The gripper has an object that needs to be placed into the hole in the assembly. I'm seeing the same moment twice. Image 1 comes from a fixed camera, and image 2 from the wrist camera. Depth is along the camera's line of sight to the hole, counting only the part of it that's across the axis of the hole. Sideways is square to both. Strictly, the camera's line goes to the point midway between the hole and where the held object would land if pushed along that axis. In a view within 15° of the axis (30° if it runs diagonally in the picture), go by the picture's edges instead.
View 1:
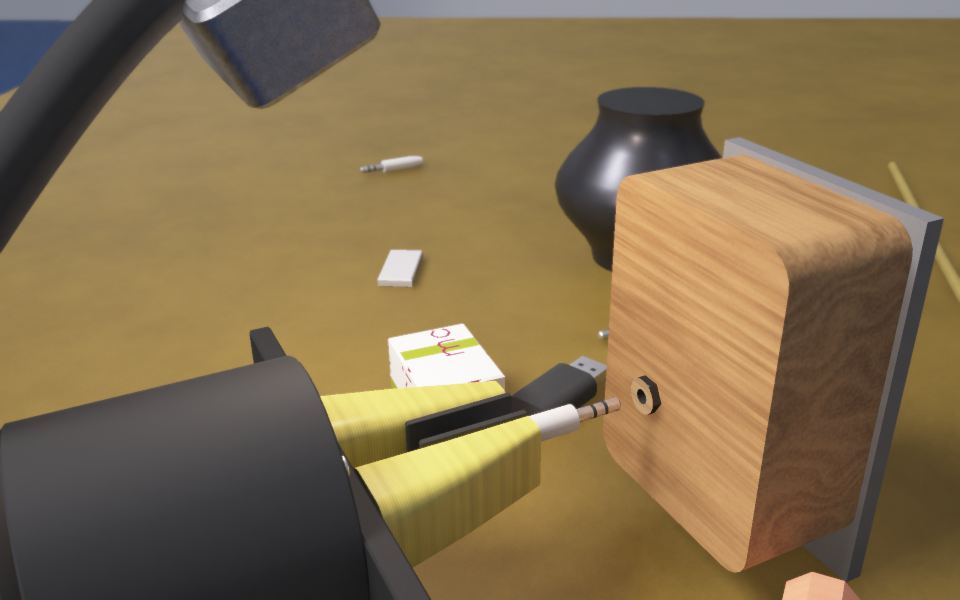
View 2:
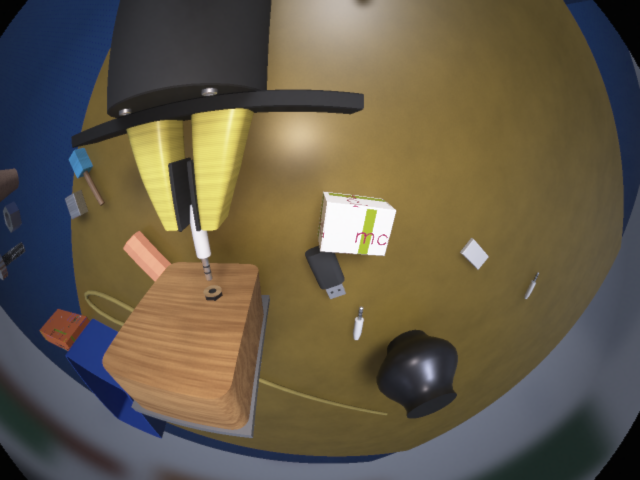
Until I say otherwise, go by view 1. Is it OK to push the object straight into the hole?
Yes. It's lined up and straight, so push it straight in.
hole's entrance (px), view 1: (641, 396)
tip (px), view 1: (618, 403)
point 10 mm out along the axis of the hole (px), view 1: (610, 406)
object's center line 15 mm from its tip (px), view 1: (569, 418)
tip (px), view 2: (209, 279)
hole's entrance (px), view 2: (212, 291)
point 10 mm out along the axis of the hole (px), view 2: (208, 274)
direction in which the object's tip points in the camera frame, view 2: [-0.02, 0.90, 0.44]
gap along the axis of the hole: 7.4 mm
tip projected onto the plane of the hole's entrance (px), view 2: (212, 291)
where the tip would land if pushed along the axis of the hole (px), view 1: (641, 396)
